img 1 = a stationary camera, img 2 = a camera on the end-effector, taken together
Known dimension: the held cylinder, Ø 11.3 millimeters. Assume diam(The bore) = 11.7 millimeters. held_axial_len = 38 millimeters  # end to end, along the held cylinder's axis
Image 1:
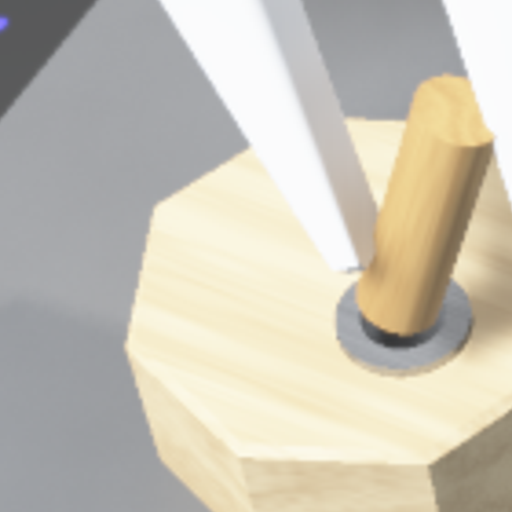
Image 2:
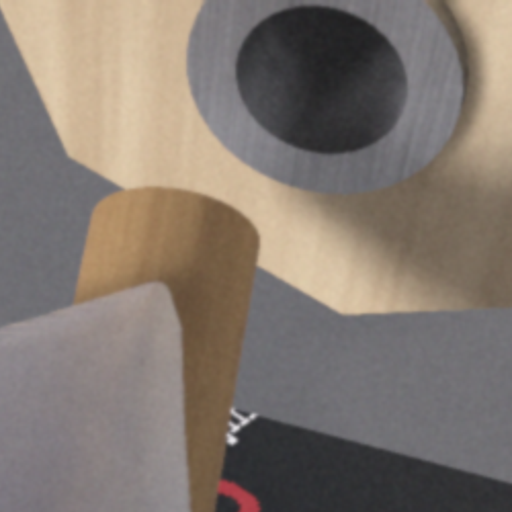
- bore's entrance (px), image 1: (402, 316)
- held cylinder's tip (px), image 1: (398, 300)
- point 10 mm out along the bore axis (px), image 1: (392, 267)
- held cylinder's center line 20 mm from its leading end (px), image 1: (428, 204)
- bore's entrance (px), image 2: (320, 83)
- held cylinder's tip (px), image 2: (175, 233)
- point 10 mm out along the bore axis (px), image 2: (280, 181)
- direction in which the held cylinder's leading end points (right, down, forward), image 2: [0.19, -0.94, 0.27]
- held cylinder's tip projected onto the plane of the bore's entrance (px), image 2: (227, 118)
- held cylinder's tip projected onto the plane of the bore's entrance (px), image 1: (410, 358)
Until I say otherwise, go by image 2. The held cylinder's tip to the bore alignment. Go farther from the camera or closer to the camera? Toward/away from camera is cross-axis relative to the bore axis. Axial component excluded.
closer
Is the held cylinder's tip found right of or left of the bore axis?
left
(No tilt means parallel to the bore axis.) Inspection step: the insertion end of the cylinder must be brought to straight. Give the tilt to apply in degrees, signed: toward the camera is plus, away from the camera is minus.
-15.1°
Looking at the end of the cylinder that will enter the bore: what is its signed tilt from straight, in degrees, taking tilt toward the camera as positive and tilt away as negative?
15.1°
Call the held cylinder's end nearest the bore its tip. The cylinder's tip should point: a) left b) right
b
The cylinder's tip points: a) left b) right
a
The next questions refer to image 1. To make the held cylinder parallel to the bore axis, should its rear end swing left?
yes
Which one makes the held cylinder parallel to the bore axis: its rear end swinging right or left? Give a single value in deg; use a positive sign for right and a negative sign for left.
-18.4
